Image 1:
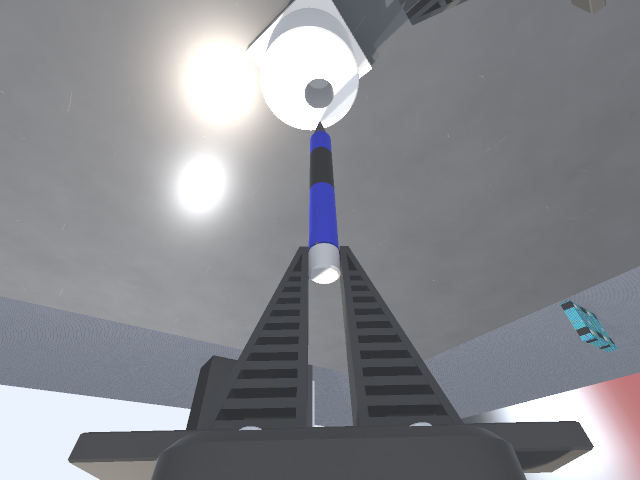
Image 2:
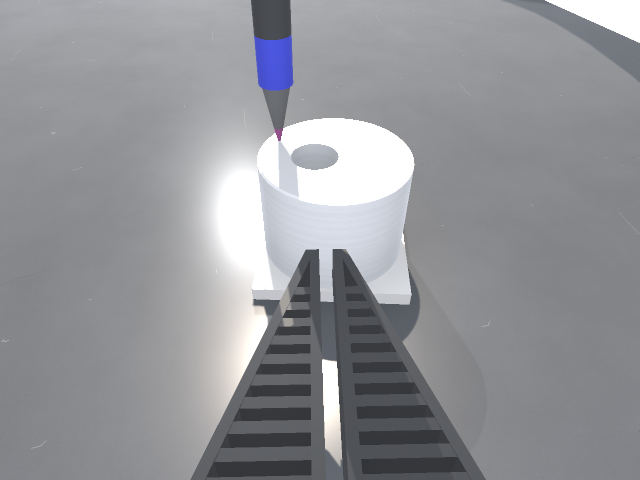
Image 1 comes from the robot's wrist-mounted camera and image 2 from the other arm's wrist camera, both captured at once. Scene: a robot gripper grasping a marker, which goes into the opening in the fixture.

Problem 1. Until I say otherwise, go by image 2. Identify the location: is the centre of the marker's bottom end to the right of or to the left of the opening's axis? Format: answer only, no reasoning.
left
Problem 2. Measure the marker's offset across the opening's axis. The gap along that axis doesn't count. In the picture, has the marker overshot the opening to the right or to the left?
It has overshot to the left.
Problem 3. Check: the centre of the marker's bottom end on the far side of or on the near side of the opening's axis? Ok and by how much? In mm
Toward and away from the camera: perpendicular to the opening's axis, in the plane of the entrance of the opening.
far side, 12.6 mm
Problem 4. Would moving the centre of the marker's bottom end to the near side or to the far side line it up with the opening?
near side
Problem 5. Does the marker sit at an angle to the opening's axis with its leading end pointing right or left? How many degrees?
0°
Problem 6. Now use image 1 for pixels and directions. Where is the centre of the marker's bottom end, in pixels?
x=319, y=122
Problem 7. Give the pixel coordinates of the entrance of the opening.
x=319, y=94
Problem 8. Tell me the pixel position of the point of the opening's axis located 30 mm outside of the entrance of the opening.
x=319, y=115
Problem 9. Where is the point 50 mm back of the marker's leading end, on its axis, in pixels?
x=321, y=163
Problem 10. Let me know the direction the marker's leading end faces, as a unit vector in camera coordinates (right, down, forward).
[-0.01, -0.74, 0.67]
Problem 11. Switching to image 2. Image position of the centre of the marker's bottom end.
x=279, y=140
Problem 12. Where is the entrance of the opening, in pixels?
x=314, y=156
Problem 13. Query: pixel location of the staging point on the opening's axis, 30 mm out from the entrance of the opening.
x=314, y=83
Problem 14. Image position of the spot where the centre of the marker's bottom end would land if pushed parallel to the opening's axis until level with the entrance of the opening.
x=279, y=140
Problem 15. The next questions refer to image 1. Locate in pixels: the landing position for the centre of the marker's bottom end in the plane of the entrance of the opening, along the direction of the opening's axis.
x=319, y=122
